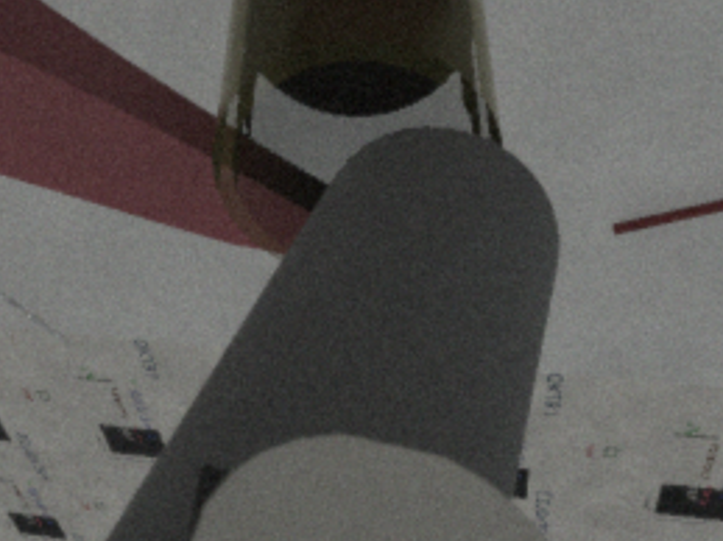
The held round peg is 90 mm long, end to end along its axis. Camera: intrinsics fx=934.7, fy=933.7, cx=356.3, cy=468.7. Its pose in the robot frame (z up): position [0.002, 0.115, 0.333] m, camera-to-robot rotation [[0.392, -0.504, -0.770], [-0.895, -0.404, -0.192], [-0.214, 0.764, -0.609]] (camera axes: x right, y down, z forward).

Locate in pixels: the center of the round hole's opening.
[358, 174]
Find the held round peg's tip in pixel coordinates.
[439, 238]
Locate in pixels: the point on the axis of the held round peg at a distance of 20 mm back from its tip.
[402, 331]
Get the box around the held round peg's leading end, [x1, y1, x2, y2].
[341, 137, 543, 325]
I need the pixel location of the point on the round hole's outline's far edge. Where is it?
[365, 265]
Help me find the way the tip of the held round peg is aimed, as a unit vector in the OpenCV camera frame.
[0.25, -0.65, 0.72]
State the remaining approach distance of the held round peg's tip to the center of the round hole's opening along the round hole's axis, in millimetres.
6.1 mm
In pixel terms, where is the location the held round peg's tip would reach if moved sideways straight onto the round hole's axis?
[358, 210]
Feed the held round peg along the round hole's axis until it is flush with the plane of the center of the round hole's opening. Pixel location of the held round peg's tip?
[437, 202]
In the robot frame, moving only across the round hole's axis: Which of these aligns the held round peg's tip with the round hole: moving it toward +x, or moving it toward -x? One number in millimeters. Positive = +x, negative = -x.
0.1
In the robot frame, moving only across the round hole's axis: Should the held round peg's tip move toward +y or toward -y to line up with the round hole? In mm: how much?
10.0 mm +y
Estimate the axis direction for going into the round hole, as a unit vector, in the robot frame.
[0.00, 0.23, -0.97]
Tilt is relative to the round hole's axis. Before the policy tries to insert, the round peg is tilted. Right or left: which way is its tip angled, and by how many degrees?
Right, 14 degrees
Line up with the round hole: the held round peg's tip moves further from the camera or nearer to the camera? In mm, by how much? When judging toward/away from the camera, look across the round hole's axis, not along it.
4.8 mm nearer
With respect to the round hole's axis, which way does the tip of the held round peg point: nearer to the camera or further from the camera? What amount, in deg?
16° further
